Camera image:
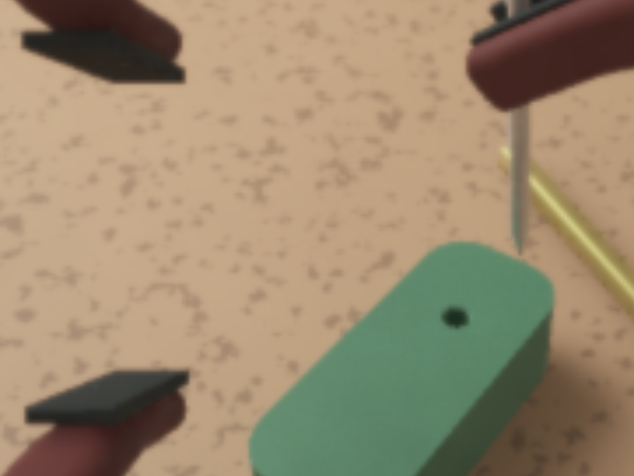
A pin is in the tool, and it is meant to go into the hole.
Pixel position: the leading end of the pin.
(520, 254)
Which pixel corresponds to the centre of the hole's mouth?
(456, 316)
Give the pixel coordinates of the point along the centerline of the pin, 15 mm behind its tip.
(519, 169)
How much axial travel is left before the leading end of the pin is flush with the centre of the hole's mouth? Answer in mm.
16.9 mm
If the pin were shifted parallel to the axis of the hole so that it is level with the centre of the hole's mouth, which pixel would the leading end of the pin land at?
(513, 329)
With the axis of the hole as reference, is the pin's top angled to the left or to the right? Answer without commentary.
left
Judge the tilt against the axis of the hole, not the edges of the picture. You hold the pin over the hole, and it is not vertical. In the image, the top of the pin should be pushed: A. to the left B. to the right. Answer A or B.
B
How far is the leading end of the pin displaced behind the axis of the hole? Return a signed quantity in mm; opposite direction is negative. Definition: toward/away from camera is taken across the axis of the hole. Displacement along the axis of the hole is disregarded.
-2.0
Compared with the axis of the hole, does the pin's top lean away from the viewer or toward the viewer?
away
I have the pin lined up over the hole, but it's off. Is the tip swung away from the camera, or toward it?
Toward the camera.
